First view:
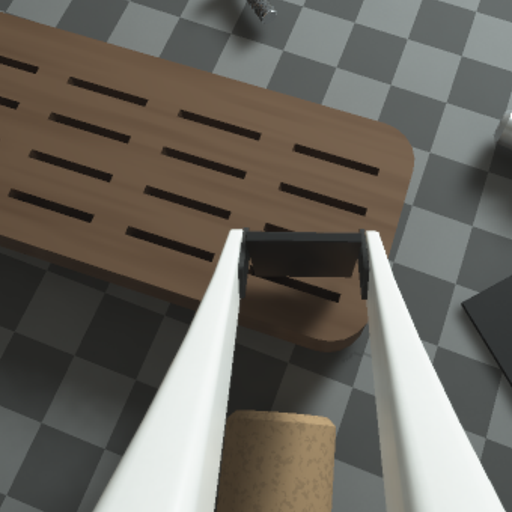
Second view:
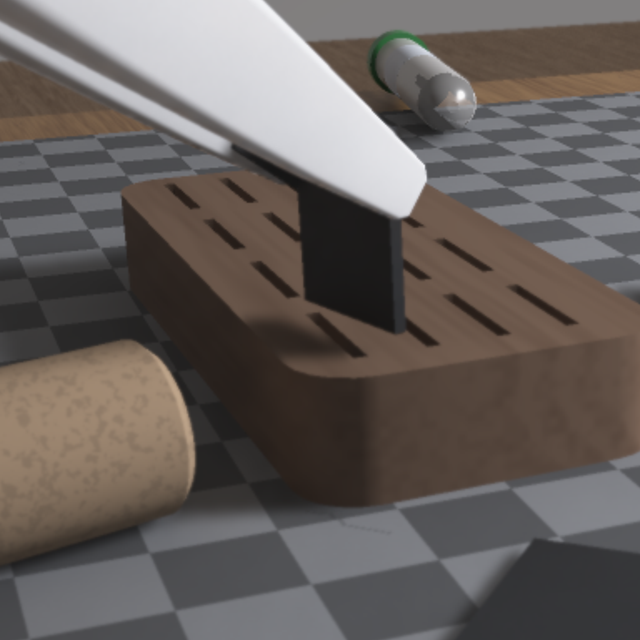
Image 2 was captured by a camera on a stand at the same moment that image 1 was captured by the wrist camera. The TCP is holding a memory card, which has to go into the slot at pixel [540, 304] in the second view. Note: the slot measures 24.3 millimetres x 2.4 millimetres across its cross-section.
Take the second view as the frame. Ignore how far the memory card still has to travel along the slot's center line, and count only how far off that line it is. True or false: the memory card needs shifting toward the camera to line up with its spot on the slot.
False
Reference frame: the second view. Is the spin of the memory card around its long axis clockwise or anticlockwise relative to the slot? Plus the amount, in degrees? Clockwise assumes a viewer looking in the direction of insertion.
17° anticlockwise
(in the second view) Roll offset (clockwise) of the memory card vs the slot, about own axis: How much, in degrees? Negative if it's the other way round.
-17
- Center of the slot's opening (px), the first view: (335, 159)
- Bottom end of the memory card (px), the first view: (303, 272)
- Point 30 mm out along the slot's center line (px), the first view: (342, 107)
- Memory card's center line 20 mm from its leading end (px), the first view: (303, 252)
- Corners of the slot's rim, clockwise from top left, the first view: (294, 143), (379, 168), (377, 176), (292, 150)
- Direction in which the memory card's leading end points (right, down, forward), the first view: [-0.01, 0.35, 0.94]
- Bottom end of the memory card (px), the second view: (353, 316)
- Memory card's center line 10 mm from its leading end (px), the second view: (350, 255)
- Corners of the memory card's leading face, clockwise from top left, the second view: (304, 300), (315, 298), (406, 332), (395, 335)
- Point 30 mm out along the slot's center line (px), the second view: (540, 128)
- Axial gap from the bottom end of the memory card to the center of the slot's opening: 3.1 mm
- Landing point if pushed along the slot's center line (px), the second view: (354, 334)
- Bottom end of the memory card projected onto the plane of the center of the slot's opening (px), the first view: (303, 275)
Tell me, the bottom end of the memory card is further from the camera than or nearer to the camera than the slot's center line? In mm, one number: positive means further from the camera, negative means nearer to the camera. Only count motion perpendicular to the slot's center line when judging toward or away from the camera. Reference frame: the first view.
-33.1
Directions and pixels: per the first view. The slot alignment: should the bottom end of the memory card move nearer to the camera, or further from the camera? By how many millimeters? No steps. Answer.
33.1 mm further
